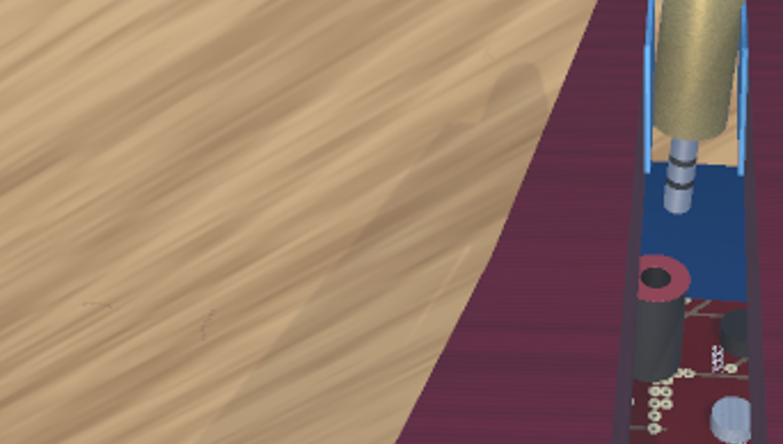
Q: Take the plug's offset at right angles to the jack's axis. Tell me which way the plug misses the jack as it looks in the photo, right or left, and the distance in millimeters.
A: Right, 2 millimeters
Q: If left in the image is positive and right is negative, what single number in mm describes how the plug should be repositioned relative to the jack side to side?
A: +2 mm
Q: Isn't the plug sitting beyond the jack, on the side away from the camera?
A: No
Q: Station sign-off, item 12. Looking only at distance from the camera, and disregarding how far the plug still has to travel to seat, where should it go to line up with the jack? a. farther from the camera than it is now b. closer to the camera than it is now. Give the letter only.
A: a
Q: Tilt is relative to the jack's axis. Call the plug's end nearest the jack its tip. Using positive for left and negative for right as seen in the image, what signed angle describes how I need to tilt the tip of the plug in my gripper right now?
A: -3°
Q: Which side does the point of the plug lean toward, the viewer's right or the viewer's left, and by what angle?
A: The viewer's left, 3°
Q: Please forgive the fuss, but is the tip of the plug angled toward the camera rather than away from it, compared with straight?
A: Yes
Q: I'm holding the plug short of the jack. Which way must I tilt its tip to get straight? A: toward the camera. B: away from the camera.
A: B
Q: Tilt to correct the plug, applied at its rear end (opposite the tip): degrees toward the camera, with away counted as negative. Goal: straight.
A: 2°
